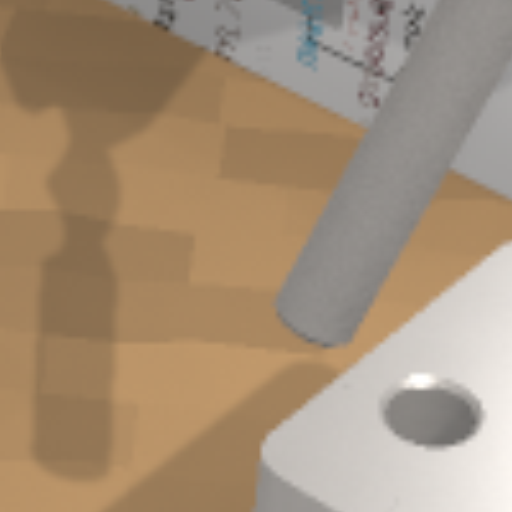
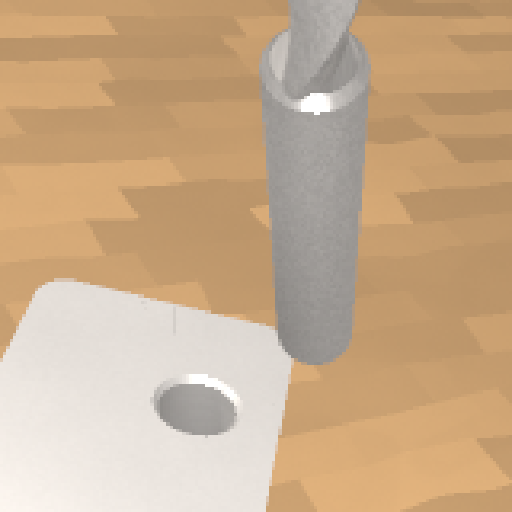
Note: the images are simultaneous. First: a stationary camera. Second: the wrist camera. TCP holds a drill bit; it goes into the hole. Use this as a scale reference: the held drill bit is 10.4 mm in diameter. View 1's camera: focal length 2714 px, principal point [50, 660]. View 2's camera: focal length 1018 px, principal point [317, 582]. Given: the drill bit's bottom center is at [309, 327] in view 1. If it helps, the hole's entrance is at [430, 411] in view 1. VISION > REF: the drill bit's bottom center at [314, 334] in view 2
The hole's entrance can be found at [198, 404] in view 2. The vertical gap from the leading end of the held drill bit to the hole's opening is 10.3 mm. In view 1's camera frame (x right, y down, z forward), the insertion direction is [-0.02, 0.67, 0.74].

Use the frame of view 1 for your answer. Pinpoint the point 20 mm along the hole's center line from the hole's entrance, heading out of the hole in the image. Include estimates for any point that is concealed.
[452, 284]
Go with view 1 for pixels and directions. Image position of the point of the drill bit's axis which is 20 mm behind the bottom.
[387, 185]
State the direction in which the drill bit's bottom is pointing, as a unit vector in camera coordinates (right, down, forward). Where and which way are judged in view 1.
[-0.41, 0.75, 0.52]
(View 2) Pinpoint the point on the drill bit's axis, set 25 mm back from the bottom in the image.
[315, 223]
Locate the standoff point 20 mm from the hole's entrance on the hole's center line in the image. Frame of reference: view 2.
[217, 283]
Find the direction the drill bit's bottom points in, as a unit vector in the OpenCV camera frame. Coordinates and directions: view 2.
[0.00, 0.28, 0.96]
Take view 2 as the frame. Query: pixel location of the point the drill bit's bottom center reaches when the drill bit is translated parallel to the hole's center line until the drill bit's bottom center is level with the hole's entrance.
[300, 391]
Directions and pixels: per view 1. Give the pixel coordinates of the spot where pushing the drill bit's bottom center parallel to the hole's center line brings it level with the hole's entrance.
[301, 390]
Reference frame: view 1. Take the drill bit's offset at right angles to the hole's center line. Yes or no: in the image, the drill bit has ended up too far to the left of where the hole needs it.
Yes
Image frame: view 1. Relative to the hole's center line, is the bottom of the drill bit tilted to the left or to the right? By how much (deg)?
20° left
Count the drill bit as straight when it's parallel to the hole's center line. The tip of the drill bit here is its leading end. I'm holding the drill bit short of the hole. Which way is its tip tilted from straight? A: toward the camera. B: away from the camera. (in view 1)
A
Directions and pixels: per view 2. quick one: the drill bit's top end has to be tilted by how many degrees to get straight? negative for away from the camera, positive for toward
-25°
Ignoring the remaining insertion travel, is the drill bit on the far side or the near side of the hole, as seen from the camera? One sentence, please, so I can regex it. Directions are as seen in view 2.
It is on the far side.
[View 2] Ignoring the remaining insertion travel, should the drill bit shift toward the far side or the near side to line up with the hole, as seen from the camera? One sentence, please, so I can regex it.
It should shift toward the near side.
